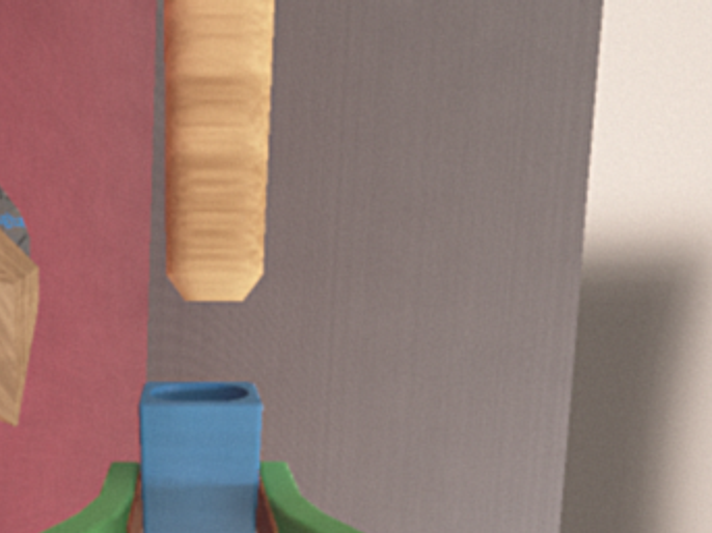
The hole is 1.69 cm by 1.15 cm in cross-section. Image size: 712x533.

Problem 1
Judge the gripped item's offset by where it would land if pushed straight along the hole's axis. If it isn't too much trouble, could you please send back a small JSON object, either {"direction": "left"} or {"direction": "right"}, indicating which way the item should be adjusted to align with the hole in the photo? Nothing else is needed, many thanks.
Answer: {"direction": "left"}
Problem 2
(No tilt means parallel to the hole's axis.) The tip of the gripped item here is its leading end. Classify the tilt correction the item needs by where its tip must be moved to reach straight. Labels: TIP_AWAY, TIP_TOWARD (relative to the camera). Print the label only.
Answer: TIP_AWAY
